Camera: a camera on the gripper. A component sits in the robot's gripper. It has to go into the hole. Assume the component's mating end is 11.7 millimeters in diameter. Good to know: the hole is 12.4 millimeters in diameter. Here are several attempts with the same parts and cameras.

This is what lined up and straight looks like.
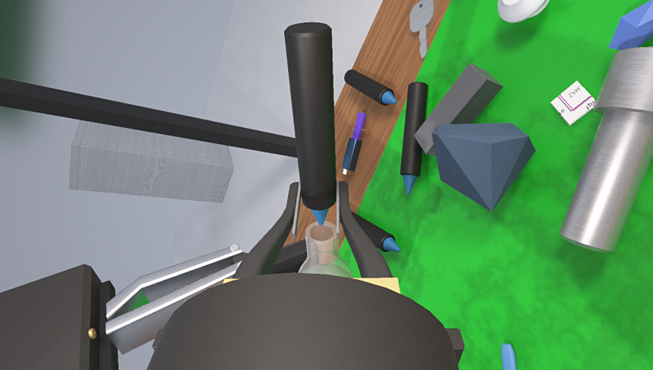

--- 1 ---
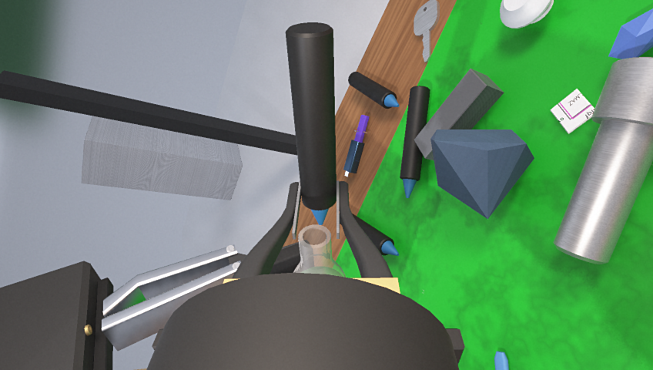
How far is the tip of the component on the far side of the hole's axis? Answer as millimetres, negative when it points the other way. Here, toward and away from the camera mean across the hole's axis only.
0.1

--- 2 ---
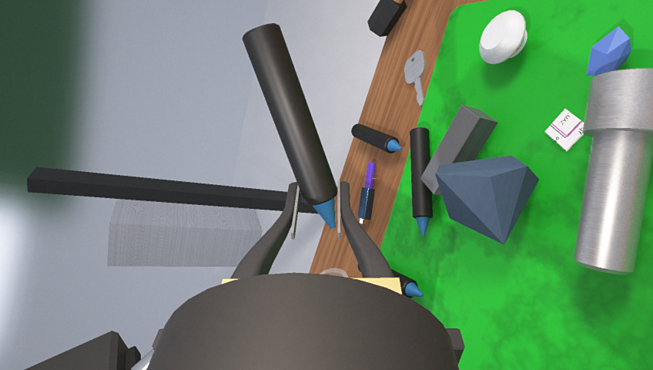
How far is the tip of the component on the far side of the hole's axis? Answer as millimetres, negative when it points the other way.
-1.0

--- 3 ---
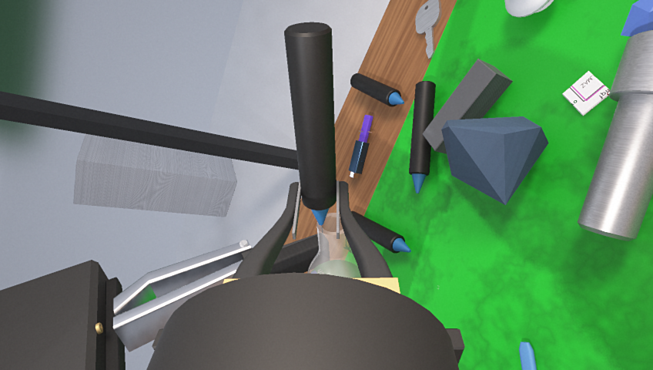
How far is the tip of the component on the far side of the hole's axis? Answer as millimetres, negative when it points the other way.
0.3

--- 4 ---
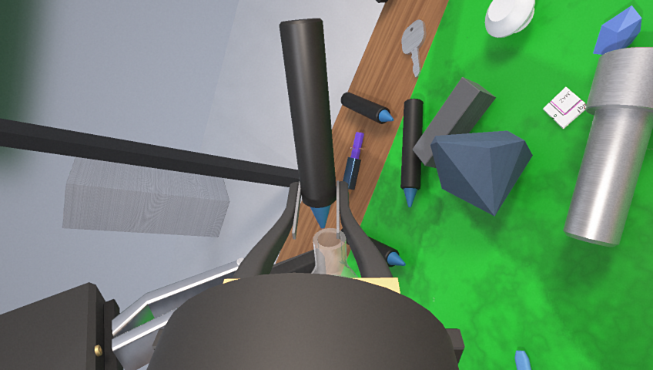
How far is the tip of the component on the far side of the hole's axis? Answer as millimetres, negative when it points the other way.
-3.2

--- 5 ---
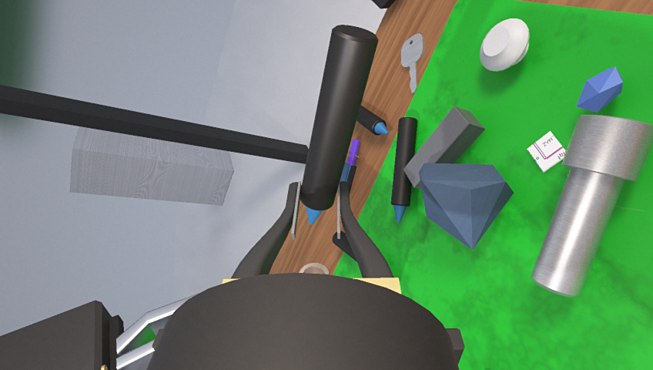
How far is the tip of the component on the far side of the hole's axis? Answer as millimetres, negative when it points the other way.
2.6

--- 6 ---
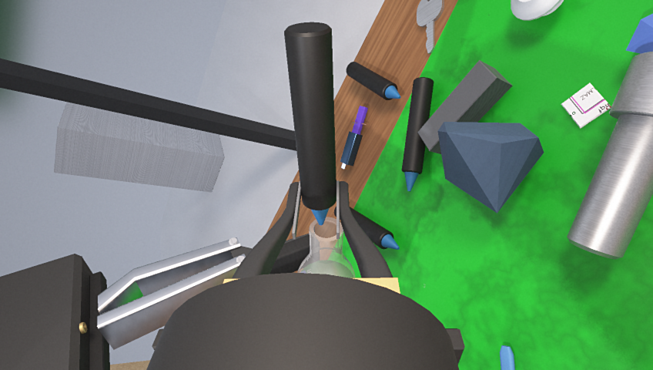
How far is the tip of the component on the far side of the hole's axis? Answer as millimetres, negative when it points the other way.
3.3

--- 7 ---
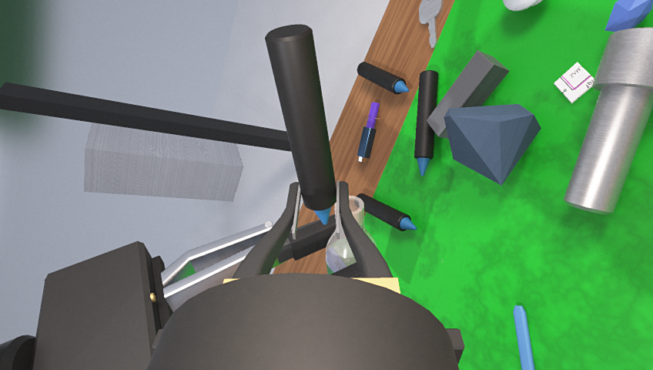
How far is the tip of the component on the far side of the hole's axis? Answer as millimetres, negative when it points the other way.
-24.4
